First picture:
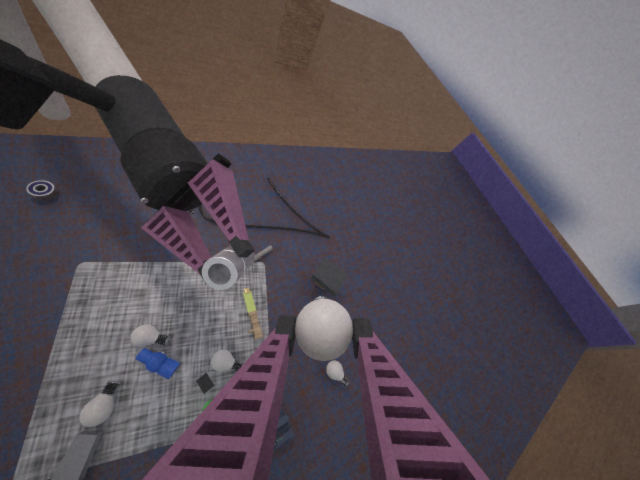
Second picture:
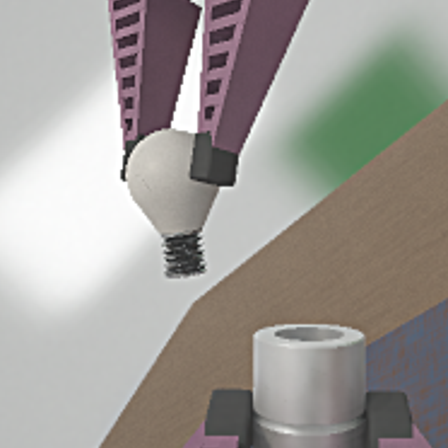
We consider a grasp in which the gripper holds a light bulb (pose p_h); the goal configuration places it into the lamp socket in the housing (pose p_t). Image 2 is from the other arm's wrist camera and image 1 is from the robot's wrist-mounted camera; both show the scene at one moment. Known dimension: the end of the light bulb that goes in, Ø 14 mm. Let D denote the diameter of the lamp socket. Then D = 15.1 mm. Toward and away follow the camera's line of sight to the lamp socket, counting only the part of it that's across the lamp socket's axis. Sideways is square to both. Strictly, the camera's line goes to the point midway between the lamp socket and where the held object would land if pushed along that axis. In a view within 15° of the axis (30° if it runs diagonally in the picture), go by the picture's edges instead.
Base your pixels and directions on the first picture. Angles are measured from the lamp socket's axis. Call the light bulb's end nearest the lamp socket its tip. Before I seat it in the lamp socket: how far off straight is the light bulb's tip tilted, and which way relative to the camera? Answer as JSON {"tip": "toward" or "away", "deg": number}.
{"tip": "away", "deg": 8}
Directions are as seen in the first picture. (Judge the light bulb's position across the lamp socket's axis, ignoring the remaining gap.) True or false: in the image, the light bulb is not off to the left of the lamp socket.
True
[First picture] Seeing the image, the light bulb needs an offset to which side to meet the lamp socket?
The left
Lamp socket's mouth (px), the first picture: [219, 274]
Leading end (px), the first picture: [321, 306]
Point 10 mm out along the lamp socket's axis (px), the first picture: [212, 280]
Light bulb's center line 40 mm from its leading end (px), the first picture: [324, 336]
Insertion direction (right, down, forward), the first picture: [0.00, -0.23, 0.97]
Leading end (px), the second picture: [186, 274]
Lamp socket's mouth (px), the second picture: [309, 333]
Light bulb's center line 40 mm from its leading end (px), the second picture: [171, 149]
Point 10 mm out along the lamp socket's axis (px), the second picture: [310, 286]
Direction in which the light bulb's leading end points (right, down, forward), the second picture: [0.11, 0.99, 0.03]
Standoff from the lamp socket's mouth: 6.9 mm
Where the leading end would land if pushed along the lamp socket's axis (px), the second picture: [185, 295]
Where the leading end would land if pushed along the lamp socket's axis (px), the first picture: [321, 301]
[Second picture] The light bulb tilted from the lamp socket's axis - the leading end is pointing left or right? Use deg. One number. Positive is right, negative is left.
8
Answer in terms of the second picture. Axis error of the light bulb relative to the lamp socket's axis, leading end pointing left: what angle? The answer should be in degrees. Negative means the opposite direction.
-8
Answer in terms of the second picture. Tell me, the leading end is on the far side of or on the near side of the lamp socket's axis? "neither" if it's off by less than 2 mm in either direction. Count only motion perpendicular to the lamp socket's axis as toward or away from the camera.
Far side
